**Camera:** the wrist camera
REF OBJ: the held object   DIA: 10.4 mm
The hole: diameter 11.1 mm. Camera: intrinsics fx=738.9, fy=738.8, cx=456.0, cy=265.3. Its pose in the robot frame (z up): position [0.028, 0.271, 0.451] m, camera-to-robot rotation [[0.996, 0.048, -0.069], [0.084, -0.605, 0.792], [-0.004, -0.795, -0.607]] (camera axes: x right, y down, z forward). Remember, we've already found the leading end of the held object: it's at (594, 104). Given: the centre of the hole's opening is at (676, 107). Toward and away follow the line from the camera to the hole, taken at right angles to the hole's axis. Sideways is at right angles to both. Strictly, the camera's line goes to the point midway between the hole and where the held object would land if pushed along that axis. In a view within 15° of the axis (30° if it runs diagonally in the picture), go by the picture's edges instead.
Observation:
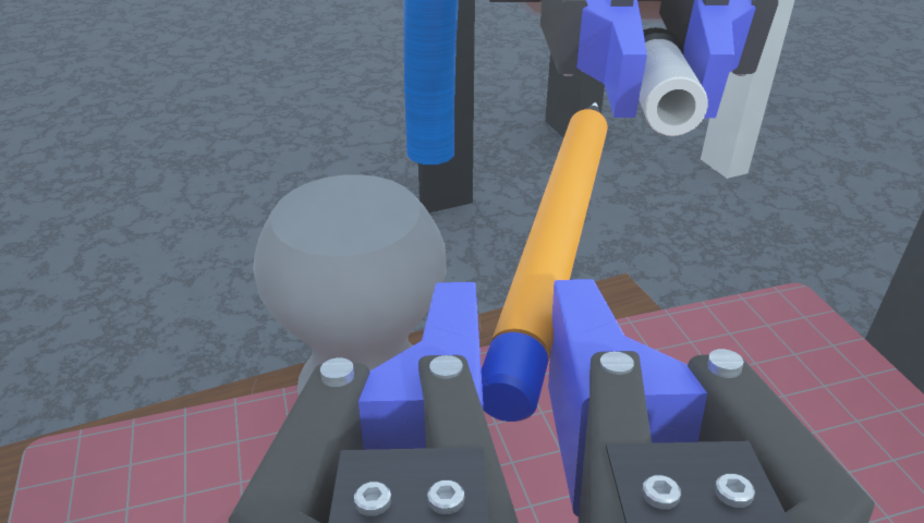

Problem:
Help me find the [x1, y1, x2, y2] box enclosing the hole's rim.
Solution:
[656, 89, 695, 125]
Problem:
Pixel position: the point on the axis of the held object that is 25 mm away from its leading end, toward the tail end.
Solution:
(583, 141)
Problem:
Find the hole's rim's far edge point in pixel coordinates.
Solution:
(681, 124)
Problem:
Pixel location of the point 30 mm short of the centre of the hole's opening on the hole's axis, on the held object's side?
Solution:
(695, 147)
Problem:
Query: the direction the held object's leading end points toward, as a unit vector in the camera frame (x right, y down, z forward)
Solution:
[0.27, -0.56, 0.79]
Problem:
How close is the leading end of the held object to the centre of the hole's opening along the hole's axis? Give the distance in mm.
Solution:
2 mm
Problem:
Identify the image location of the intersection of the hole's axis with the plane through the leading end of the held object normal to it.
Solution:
(677, 110)
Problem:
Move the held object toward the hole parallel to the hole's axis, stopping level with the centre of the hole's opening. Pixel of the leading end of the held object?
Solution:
(594, 102)
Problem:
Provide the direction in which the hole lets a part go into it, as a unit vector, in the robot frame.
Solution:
[0.00, 1.00, -0.10]
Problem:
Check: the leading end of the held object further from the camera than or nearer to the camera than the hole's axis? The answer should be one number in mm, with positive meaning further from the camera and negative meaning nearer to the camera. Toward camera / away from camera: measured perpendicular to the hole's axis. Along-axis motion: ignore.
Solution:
-11
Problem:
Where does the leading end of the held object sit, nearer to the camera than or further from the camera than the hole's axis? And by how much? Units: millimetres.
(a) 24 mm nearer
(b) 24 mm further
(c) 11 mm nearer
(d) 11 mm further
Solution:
c
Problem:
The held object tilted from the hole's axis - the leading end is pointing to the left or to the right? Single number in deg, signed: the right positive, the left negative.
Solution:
11
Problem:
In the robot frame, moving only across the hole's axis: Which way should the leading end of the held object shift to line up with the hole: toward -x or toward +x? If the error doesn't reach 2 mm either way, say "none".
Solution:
+x
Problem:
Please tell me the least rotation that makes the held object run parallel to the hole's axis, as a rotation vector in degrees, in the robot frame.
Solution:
[-3, 1, 11]
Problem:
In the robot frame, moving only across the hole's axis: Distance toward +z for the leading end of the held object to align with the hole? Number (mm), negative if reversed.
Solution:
-1
